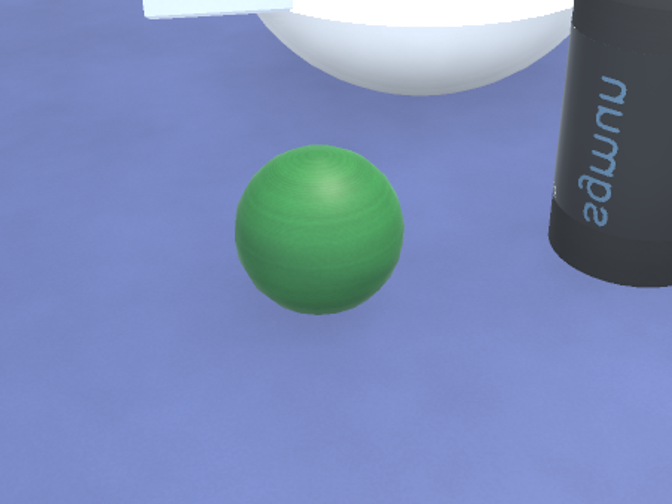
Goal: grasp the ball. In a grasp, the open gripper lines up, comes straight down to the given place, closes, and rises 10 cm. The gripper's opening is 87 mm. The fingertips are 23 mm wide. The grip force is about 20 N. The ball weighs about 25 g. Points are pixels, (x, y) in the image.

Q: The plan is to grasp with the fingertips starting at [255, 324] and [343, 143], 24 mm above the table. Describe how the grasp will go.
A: It's held firmly, and lifts cleanly.
